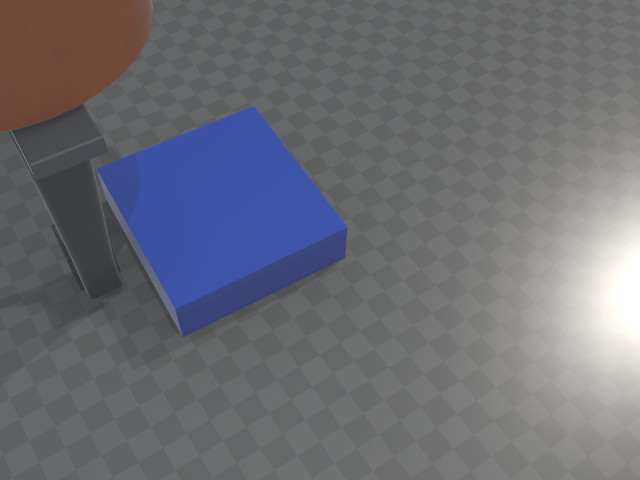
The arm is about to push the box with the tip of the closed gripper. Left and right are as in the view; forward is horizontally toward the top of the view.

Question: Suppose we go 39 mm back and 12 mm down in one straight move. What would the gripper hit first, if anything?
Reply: The table
